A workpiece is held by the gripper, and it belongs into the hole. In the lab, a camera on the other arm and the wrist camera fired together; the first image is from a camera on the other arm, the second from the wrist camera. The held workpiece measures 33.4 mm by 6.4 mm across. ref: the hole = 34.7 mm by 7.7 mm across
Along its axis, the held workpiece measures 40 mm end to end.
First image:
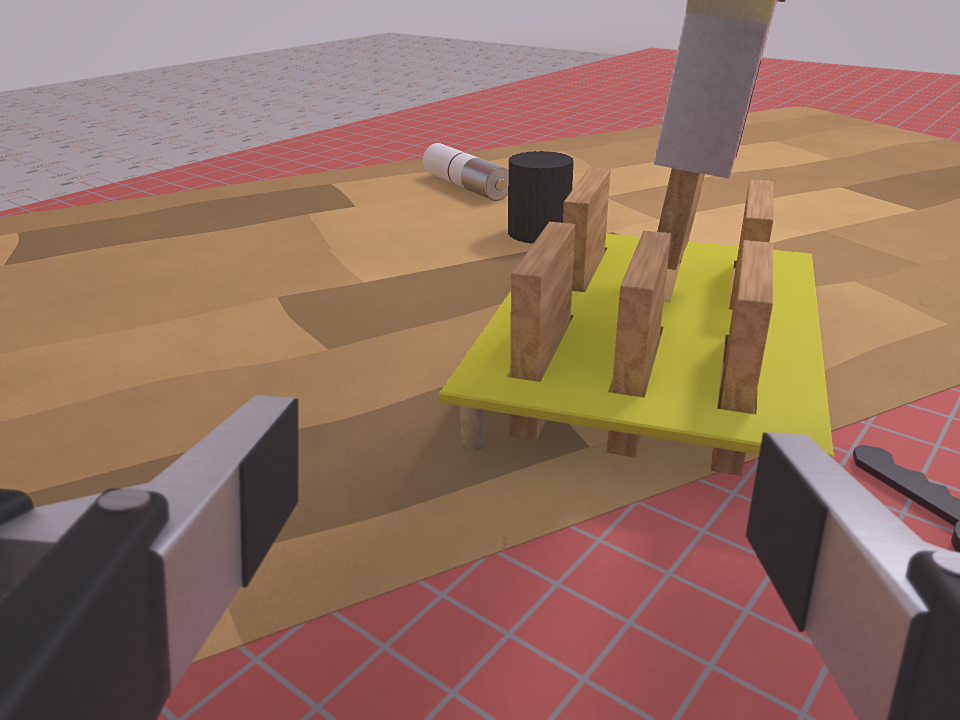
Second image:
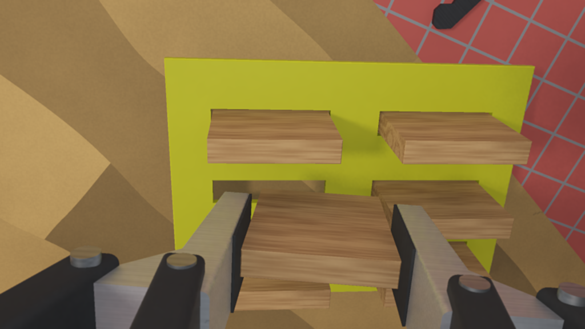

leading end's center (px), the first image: [670, 252]
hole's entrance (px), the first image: [662, 275]
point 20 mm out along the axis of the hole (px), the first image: [670, 206]
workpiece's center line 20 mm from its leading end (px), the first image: [688, 175]
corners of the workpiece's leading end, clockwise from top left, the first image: [665, 237], [688, 242], [676, 270], [649, 265]
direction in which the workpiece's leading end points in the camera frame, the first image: [-0.14, 0.91, 0.39]
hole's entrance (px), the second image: [269, 191]
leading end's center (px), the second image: [319, 202]
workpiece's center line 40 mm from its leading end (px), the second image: [319, 268]
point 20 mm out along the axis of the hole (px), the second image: [272, 223]
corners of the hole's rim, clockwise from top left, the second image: [212, 180], [325, 180], [324, 202], [212, 203]
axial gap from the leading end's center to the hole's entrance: 12.2 mm
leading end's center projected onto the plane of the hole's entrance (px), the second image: [313, 185]
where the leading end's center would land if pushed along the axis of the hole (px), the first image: [665, 296]

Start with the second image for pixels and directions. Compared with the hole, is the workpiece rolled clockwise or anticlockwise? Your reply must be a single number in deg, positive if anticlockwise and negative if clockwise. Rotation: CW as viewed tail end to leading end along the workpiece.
-1

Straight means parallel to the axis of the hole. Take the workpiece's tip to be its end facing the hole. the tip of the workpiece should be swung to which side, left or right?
left

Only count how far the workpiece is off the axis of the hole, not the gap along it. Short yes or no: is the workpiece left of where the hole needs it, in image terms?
No

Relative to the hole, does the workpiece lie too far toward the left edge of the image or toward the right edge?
It lies too far toward the right edge.

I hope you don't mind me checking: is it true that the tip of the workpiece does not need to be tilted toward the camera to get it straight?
No

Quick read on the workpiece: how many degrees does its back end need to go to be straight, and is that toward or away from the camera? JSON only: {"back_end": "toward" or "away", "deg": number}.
{"back_end": "away", "deg": 8}
